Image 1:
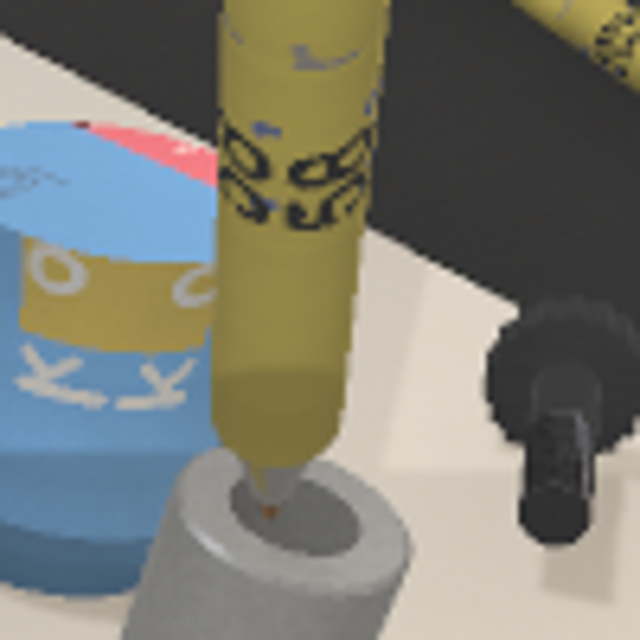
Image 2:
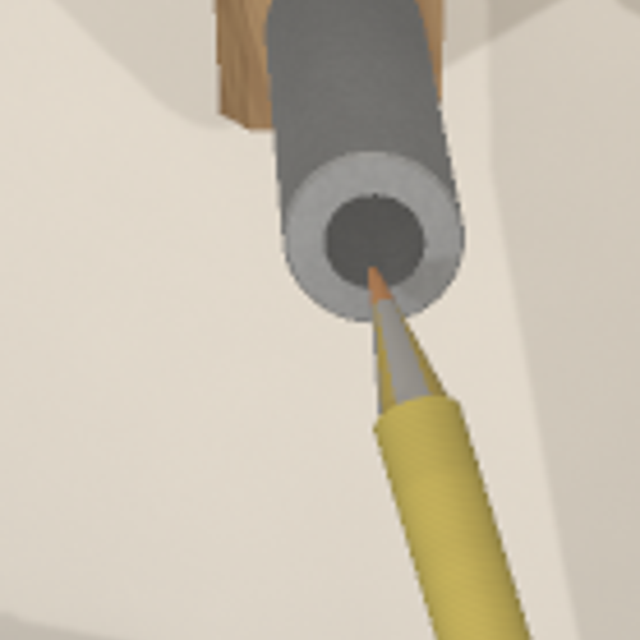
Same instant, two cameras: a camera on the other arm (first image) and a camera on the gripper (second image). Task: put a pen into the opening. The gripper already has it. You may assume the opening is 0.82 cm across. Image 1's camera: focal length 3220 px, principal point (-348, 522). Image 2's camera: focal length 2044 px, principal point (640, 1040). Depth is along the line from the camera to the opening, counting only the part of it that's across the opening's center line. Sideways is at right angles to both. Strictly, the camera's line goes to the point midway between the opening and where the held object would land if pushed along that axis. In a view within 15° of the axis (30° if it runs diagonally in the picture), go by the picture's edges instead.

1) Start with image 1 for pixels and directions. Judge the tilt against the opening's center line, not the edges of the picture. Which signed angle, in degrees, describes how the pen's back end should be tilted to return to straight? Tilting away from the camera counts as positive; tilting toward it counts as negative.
+32°

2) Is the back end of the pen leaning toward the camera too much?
Yes

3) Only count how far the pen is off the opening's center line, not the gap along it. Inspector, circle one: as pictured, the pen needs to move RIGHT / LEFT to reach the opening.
Right

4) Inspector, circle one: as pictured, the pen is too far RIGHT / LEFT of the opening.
Left

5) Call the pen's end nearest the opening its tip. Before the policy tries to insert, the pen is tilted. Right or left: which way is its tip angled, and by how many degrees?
Right, 7 degrees

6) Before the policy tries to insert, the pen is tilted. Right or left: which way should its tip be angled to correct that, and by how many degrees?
Left, 7 degrees

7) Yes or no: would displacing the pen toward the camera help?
No
